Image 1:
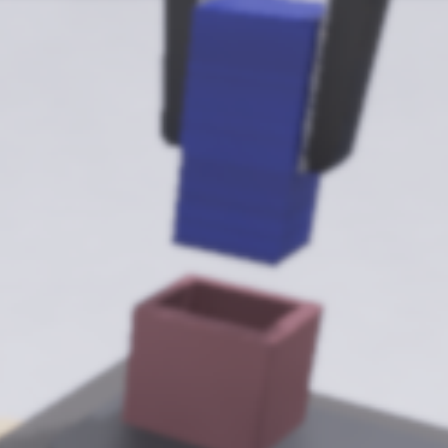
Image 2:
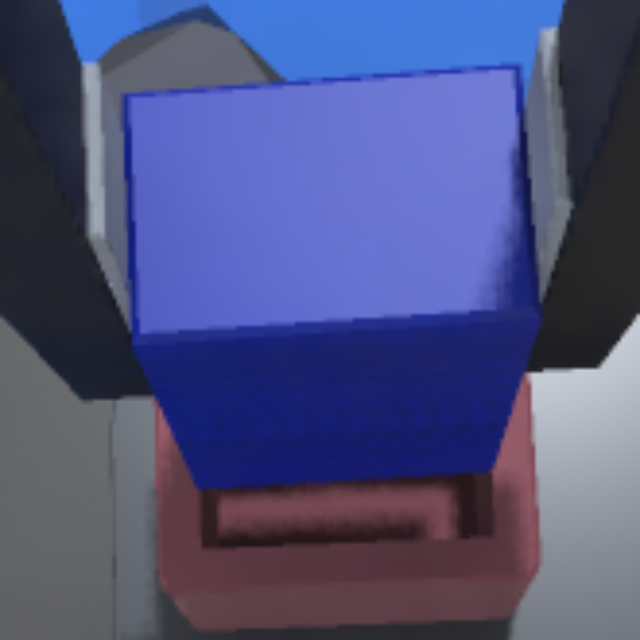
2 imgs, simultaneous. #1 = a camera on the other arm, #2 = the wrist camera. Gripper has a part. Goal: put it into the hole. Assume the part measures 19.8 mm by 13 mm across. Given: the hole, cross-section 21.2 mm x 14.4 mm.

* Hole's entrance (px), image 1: (228, 304)
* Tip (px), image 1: (240, 246)
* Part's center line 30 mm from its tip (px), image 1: (265, 57)
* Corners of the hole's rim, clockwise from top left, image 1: (153, 304), (194, 279), (303, 305), (263, 332)
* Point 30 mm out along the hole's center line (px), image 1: (251, 124)
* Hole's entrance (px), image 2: (343, 445)
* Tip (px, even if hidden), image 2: (338, 388)
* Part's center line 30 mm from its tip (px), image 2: (330, 249)
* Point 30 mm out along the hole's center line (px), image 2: (336, 333)
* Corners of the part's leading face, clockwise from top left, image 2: (196, 312), (472, 293), (484, 467), (204, 484)
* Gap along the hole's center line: 10 mm
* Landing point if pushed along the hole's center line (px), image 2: (340, 420)
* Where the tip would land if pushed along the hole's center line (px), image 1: (232, 301)
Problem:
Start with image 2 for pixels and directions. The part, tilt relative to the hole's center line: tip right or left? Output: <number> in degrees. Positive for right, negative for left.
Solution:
0
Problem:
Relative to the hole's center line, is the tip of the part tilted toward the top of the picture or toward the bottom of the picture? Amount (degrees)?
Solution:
0°
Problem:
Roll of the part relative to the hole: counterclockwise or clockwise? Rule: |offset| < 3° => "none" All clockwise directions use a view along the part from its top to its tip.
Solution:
none
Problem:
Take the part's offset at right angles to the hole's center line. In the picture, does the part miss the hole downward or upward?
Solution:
It misses upward in the picture.
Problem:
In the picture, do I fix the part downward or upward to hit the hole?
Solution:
Fix it downward in the picture.
